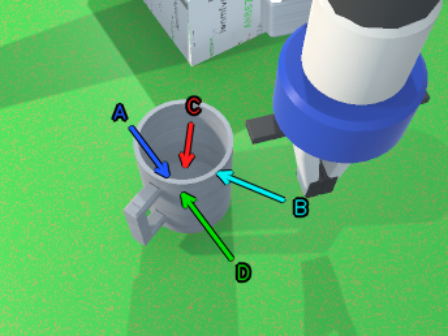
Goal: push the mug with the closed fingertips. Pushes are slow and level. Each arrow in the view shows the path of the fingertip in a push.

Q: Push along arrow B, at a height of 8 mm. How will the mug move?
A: It slides, and turns counterclockwise by about 35° (seen from above).
